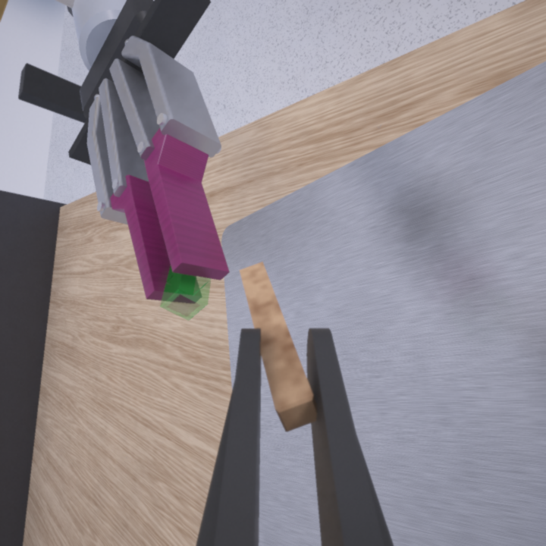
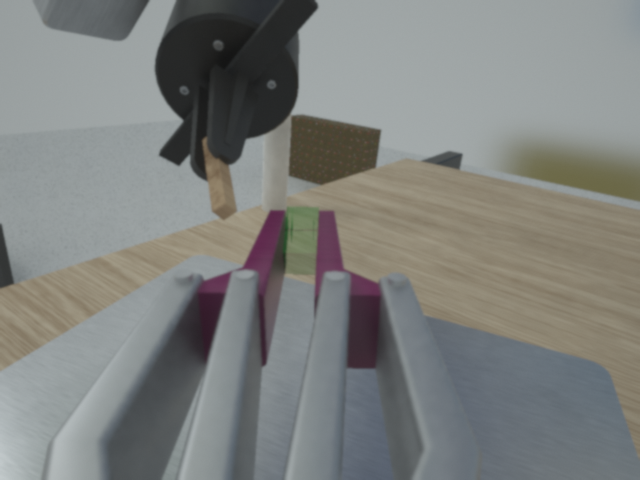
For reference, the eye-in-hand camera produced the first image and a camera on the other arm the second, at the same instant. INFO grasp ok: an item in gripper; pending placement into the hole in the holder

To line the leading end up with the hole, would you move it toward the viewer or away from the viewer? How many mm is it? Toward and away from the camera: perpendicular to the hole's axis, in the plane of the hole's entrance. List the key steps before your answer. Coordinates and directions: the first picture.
The first picture: leading end at (254, 274), hole at (183, 306)
The second picture: leading end at (224, 212), hole at (303, 217)
Let g be the gap along the axis, d the offset away from the first picture's camera, and s the offset to the right in the first picture
s ≈ 21.5 mm
In the first picture it looks -12.8 mm out along the axis: 0.76 g + 0.65 d - 0.07 s = -12.8
In the second picture it looks -0.1 mm out along the axis: 0.72 g - 0.33 d - 0.61 s = -0.1
Solving: g = 6.6 mm, d = -25.1 mm
Answer: away, 25.1 mm
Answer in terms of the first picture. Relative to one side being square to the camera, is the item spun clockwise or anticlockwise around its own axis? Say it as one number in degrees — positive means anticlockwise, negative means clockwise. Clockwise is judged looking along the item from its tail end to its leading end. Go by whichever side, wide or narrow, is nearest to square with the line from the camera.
3
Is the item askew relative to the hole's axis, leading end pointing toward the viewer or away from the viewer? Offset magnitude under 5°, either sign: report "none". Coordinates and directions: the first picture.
away
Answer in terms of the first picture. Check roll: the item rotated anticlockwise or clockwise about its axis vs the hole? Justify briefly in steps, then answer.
Across its leading end, its midline runs from (244, 278) to (264, 271)
Matched to the hole, that would run from (247, 282) to (261, 267)
So it's rolled about 32° clockwise
Answer: clockwise
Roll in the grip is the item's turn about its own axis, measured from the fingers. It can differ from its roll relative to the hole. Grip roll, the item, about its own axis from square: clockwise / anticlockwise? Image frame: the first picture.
anticlockwise
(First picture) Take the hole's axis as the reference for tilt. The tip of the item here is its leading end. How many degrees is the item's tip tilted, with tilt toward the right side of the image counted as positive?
-8°
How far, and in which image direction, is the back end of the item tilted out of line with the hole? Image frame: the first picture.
8° to the right
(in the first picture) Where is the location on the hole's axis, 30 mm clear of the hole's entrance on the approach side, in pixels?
(168, 383)
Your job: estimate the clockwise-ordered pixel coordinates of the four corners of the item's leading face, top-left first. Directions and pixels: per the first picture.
(241, 270), (261, 262), (267, 279), (247, 286)
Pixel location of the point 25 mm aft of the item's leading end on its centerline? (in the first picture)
(271, 327)
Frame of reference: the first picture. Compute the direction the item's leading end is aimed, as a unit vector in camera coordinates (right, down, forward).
[-0.21, -0.51, 0.83]
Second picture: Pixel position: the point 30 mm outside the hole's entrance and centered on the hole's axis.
(306, 167)
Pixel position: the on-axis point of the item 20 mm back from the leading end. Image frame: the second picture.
(219, 181)
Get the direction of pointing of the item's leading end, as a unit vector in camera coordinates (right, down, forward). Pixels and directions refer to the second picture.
[0.24, 0.73, -0.64]
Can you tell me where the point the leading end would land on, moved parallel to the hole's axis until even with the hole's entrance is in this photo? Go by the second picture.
(222, 224)
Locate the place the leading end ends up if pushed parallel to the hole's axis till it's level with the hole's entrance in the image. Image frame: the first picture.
(254, 260)
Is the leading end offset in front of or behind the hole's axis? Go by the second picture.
behind
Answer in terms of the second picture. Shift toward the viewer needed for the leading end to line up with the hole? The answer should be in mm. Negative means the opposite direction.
11.0
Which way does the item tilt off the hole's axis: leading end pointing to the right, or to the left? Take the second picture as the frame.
right
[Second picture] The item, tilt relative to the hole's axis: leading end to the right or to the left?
right
